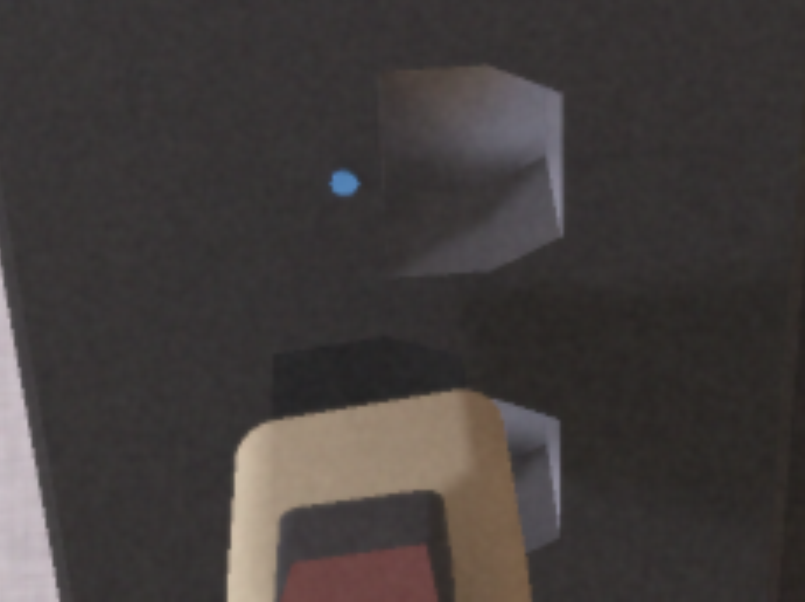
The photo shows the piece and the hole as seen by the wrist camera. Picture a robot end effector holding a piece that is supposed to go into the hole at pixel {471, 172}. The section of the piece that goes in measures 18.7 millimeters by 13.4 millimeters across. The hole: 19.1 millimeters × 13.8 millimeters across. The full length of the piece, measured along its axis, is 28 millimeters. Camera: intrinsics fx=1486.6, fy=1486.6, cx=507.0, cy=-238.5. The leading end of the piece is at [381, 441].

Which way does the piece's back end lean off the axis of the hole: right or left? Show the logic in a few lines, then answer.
Tip at [381, 441]
10 mm back along its center line: [387, 548]
If it were straight, that would be at [383, 557]
The difference has a component of 5.3 px right
At about 14.77 px/mm, that's 5.3 / 14.77 = 0.4 mm
Its back end leans asin(0.4 / 10) = 2° that way, so its tip points left
Final answer: Right

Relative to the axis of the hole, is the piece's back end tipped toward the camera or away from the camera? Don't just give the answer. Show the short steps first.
Tip at [381, 441]
10 mm back along its center line: [387, 548]
If it were straight, that would be at [383, 557]
The difference has a component of 8.9 px toward the camera
At about 10.69 px/mm, that's 8.9 / 10.69 = 0.8 mm
Its back end leans asin(0.8 / 10) = 5° that way, so its tip points away from the camera
Final answer: Toward

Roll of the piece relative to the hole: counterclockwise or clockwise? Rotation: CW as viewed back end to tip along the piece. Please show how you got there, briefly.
Across its tip, its midline runs from [291, 456] to [470, 426]
Matched to the hole, that would run from [290, 451] to [471, 431]
So it's rolled about 4° counterclockwise
Final answer: Counterclockwise

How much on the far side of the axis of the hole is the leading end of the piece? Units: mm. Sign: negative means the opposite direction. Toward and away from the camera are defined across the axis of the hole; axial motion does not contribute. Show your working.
Tip at [381, 441], hole at [471, 172]
Gap along the axis ≈ 9.5 mm
Pushed straight in, it lands at [380, 347]
Its miss has a component of 167.5 px away from the camera
Scale that way ≈ 10.21 px/mm
Offset = 167.5 / 10.21 = 16.4 mm
Final answer: 16.4
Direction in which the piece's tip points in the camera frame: [-0.12, -0.29, 0.95]
